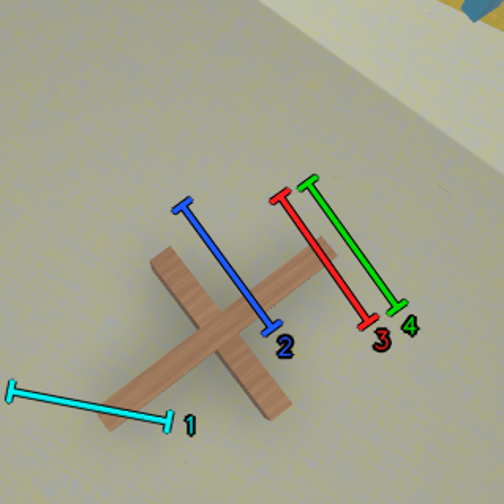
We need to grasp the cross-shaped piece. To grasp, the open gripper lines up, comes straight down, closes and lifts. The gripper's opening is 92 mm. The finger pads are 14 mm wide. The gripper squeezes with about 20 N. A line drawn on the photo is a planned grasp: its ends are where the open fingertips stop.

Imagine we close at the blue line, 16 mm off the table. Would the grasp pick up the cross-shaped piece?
Yes
